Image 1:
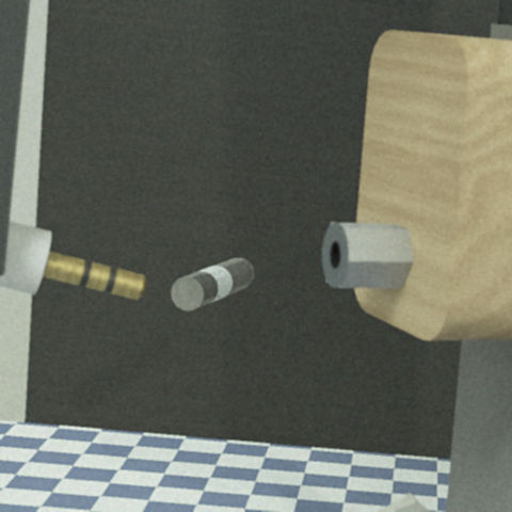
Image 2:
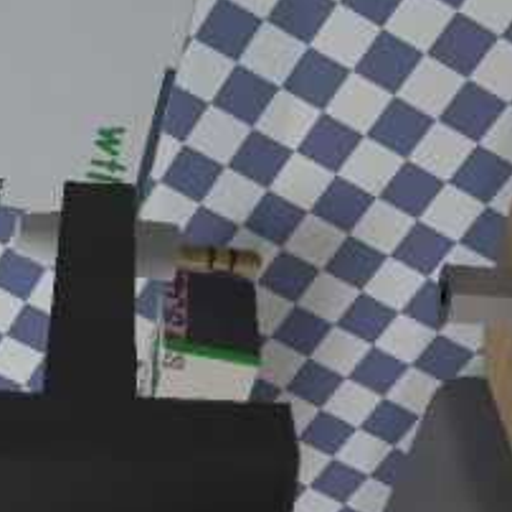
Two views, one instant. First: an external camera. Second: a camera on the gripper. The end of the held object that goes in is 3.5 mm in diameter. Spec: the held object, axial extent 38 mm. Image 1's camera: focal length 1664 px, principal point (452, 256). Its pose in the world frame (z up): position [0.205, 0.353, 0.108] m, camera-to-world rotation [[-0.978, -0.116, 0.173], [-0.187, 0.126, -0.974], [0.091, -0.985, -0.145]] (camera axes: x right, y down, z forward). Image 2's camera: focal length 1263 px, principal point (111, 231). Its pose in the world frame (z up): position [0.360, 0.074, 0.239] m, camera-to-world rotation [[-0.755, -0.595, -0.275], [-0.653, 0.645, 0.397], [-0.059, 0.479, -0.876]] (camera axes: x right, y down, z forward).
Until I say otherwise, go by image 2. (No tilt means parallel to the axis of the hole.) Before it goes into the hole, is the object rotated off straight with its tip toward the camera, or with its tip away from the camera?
It's rotated with its tip away from the camera.
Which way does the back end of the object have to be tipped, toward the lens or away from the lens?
Away from the lens
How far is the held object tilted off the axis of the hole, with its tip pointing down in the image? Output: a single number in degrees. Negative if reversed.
2
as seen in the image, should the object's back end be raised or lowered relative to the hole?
it should be lowered.
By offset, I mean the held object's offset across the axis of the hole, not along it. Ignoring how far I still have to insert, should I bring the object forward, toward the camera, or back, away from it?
I should bring it forward.
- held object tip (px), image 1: (143, 288)
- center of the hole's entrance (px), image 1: (335, 255)
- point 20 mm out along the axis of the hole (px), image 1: (203, 253)
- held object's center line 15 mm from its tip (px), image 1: (34, 261)
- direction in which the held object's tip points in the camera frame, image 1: [0.91, 0.25, 0.33]
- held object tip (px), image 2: (258, 262)
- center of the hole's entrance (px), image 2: (444, 293)
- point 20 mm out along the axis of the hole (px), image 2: (312, 283)
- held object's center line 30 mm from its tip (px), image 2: (71, 240)
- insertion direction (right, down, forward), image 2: [1.00, 0.07, -0.03]
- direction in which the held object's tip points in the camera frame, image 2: [0.96, 0.11, 0.24]
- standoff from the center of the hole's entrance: 0.028 m
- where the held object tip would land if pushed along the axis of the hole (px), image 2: (439, 274)
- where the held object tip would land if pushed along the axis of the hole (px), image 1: (332, 289)
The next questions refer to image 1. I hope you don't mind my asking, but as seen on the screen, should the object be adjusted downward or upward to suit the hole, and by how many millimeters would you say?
Upward, 5 mm
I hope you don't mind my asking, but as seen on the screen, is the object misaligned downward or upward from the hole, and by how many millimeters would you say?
Downward, 5 mm
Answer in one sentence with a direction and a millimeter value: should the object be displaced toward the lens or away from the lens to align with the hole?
It should be displaced 1 mm toward the lens.
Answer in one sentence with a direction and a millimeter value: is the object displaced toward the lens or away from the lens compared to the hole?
It is displaced 1 mm away from the lens.
